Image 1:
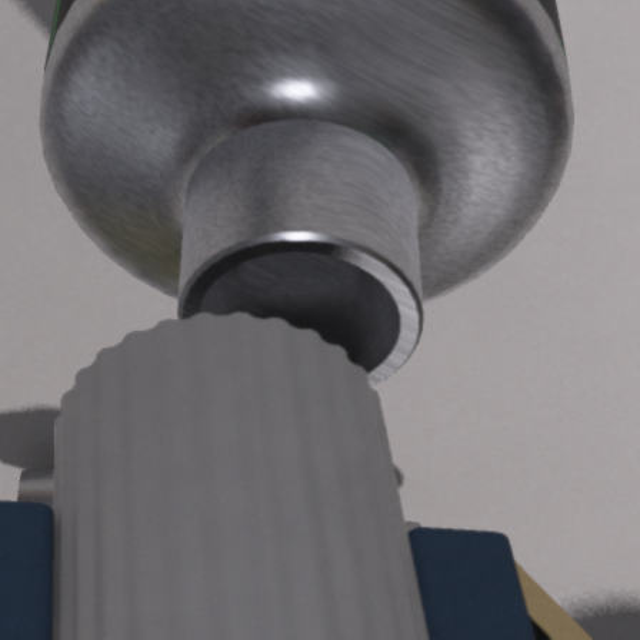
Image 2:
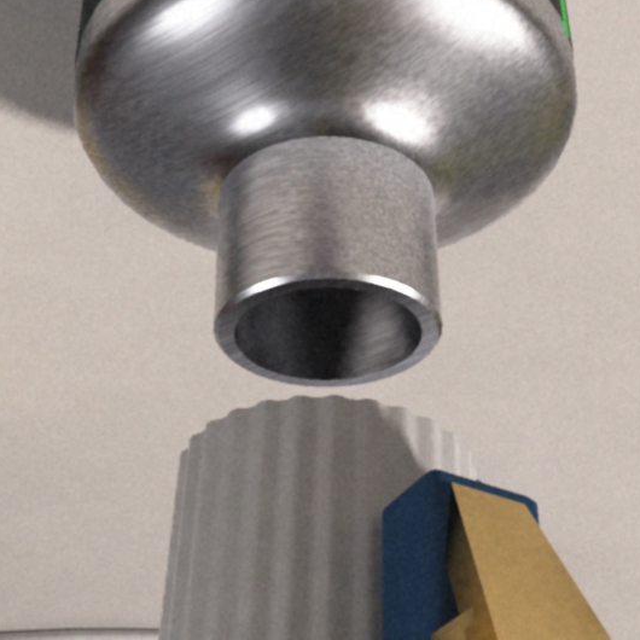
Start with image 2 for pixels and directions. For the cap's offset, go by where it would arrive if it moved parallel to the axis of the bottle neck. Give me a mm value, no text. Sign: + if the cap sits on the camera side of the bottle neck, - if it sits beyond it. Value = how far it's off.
-6

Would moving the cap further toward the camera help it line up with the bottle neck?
Yes

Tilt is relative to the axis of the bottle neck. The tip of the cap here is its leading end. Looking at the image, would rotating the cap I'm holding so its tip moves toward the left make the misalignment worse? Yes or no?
No

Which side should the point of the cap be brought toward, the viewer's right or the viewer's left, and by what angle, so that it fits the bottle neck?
The viewer's left, 2.0°

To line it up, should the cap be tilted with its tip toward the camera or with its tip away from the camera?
Tilt it 7.1° with its tip toward the camera.
